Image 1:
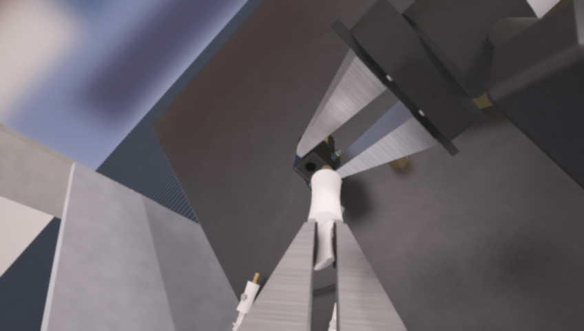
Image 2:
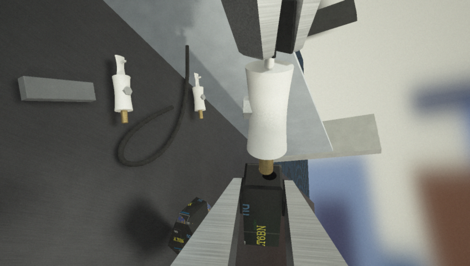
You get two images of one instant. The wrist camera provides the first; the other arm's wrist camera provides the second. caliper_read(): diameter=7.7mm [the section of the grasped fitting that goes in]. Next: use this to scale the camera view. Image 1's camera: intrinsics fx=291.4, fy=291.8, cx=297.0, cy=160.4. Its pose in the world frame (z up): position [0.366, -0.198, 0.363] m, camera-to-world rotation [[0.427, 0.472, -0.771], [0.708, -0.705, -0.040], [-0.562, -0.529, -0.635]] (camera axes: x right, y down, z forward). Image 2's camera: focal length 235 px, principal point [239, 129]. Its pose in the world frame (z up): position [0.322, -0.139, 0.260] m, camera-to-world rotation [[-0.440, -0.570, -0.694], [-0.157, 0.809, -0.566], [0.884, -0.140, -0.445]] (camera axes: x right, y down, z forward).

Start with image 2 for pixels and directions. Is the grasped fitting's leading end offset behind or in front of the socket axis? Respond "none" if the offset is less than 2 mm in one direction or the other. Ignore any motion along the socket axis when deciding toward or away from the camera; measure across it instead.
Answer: in front

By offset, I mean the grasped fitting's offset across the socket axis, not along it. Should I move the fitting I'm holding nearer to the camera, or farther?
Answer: I should move it farther.

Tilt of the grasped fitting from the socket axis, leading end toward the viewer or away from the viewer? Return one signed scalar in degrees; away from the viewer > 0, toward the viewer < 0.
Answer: 0.0

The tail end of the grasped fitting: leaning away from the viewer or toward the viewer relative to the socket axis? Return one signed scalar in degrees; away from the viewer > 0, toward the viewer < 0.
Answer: 0.0
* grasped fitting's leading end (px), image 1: [326, 169]
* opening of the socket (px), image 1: [310, 167]
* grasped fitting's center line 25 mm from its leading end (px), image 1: [326, 190]
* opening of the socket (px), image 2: [269, 175]
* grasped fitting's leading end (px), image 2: [265, 170]
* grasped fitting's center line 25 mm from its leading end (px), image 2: [267, 131]
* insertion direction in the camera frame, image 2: [0.03, 0.86, 0.51]
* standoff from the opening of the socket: 17.1 mm
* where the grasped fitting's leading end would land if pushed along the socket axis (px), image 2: [265, 192]
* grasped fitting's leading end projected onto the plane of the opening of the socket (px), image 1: [326, 157]
